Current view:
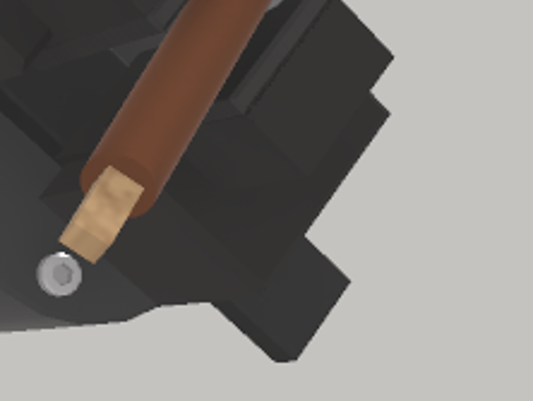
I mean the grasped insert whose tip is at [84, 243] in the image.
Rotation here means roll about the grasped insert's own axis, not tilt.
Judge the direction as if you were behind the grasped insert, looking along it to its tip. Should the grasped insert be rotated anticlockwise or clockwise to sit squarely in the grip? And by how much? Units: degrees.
15° anticlockwise

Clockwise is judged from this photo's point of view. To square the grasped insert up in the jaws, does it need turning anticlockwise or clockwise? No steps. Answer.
clockwise
